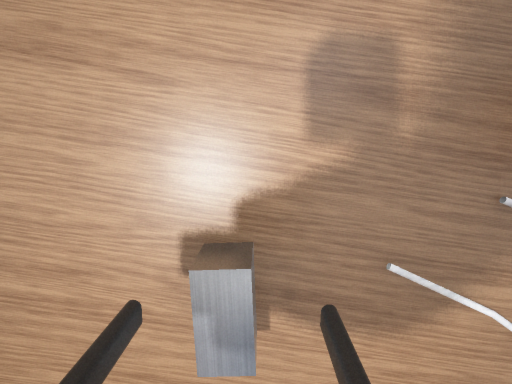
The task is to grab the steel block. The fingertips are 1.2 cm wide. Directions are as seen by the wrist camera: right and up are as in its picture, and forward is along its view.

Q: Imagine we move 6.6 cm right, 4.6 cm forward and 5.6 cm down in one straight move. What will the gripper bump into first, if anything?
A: The steel block

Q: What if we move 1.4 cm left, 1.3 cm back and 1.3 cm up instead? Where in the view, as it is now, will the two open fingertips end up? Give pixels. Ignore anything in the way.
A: [87, 289] and [287, 293]
